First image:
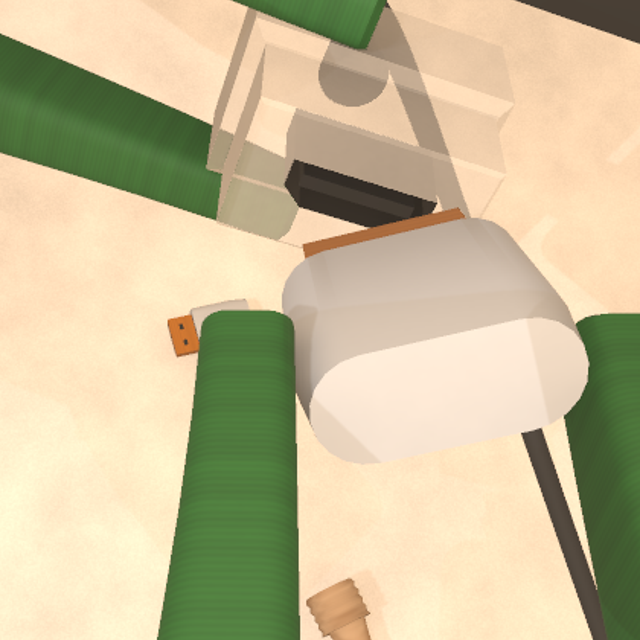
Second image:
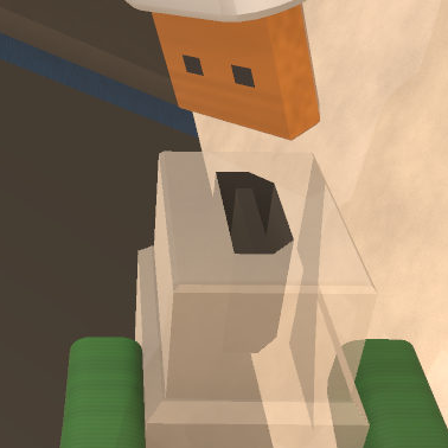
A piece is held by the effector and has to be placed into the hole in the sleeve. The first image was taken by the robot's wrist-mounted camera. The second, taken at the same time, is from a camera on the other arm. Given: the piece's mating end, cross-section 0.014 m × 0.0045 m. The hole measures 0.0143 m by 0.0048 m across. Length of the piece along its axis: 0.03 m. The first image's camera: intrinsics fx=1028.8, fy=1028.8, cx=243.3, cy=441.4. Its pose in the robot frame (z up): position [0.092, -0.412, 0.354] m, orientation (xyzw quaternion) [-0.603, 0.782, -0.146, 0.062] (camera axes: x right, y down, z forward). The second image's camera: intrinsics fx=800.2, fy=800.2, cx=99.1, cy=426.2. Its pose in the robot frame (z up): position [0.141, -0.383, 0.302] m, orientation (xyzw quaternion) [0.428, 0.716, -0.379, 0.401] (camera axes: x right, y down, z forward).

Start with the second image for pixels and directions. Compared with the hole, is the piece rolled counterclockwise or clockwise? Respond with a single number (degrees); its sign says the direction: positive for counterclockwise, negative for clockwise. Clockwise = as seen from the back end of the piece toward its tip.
31
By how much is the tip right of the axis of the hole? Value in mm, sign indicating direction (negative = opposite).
-1
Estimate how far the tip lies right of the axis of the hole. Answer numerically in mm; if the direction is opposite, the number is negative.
-1
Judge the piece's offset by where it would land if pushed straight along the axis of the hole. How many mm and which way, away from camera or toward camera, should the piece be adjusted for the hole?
2 mm toward the camera.
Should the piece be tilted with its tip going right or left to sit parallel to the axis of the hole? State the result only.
Left
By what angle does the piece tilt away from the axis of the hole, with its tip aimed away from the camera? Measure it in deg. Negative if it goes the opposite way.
5
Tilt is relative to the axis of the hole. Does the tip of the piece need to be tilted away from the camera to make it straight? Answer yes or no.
no
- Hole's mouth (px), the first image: x=357, y=201
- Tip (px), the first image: x=383, y=249
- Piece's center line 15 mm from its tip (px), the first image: x=410, y=310
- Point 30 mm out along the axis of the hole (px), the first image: x=363, y=436
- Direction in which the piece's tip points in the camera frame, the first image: [-0.02, -0.48, 0.88]
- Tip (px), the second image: x=253, y=110
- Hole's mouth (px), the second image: x=253, y=209
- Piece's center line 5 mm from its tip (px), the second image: x=238, y=45
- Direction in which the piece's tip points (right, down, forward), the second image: [0.34, 0.69, 0.64]
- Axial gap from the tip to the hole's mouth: 7 mm
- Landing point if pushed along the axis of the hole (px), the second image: x=242, y=197
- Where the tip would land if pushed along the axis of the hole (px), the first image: x=380, y=202
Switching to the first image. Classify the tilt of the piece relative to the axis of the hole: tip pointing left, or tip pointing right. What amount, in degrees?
7° left
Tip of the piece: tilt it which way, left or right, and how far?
7° to the right
